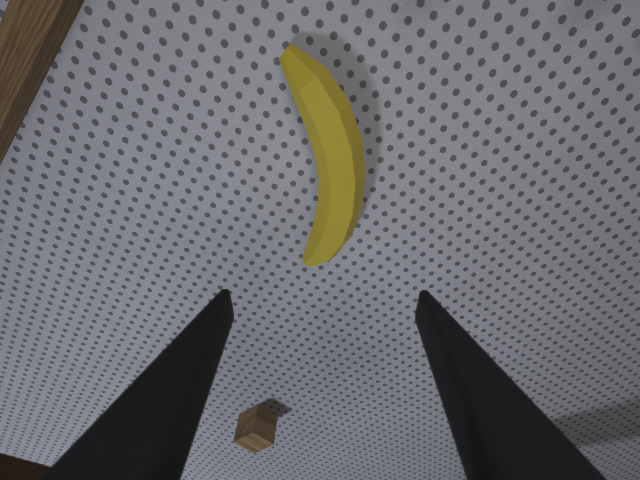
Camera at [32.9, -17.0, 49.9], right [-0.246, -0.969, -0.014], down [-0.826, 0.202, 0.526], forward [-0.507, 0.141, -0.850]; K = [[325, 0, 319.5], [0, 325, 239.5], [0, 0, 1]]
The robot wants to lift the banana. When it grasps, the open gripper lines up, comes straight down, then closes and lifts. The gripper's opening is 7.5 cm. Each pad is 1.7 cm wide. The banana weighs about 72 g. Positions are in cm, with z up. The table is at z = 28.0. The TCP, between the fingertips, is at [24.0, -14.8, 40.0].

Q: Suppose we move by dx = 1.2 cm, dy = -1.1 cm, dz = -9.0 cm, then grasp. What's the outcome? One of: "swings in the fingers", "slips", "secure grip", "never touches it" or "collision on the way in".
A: never touches it

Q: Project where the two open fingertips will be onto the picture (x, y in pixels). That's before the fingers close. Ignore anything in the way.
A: [277, 185] and [398, 185]

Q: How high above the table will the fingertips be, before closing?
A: 3.0 cm

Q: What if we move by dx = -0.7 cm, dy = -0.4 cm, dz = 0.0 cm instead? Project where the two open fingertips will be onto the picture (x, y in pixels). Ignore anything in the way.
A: [246, 313] and [427, 314]

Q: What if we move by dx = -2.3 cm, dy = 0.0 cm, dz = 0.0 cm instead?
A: [251, 340] and [421, 341]

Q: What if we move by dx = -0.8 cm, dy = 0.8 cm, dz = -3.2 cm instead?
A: [238, 272] and [386, 273]

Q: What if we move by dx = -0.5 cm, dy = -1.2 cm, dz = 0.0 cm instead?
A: [264, 306] and [448, 307]

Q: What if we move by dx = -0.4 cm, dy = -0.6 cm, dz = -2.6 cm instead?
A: [260, 269] and [418, 270]

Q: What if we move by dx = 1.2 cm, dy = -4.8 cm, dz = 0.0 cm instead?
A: [342, 256] and [548, 257]

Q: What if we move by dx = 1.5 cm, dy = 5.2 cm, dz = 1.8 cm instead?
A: [69, 333] and [277, 335]

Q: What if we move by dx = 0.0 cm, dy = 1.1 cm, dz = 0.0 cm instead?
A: [206, 307] and [388, 309]
